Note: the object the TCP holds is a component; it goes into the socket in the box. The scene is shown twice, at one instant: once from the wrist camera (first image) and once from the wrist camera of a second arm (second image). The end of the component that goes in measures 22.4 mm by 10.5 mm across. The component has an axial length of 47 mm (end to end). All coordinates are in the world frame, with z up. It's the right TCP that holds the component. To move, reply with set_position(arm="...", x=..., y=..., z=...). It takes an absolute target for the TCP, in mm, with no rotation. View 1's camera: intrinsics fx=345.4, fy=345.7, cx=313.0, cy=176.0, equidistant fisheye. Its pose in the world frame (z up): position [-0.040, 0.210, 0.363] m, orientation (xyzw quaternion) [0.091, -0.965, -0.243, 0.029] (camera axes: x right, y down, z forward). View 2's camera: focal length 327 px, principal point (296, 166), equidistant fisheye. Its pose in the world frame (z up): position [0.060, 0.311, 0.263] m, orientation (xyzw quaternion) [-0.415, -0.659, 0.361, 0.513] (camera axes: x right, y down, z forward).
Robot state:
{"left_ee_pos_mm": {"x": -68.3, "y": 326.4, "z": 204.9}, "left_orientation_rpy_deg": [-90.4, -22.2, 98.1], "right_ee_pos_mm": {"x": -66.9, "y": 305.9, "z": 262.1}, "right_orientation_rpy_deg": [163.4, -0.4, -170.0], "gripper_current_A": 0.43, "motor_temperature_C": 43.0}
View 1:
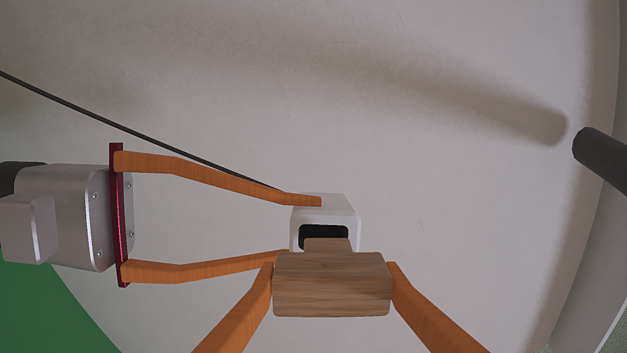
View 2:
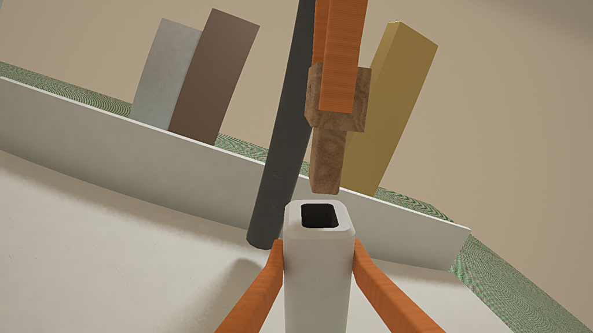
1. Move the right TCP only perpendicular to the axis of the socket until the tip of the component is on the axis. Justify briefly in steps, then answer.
Now at {"x": -66.9, "y": 305.9, "z": 262.1}
Move by {"x": 1.5, "y": -1.0, "z": -0.5}
x: -66.9 + 1.5 = -65.4
y: 305.9 - 1.0 = 304.9
z: 262.1 - 0.5 = 261.6
Final answer: set_position(arm="right", x=-65.4, y=304.9, z=261.6)
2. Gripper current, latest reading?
0.43 A
